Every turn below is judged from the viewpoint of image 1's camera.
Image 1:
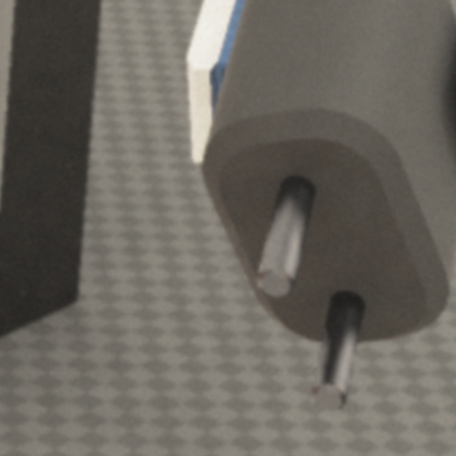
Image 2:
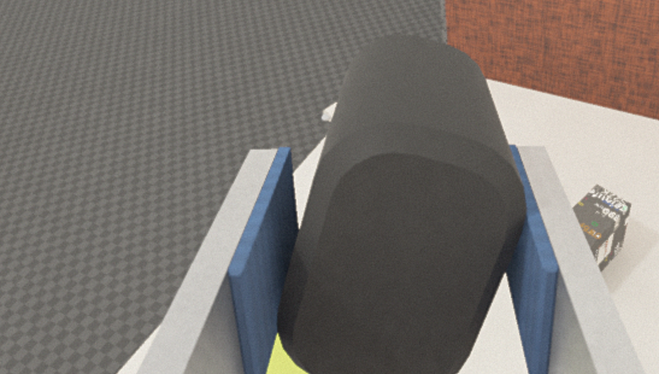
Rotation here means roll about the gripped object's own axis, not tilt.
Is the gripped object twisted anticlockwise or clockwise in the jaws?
anticlockwise
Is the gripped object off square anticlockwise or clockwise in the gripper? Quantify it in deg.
anticlockwise, 17°
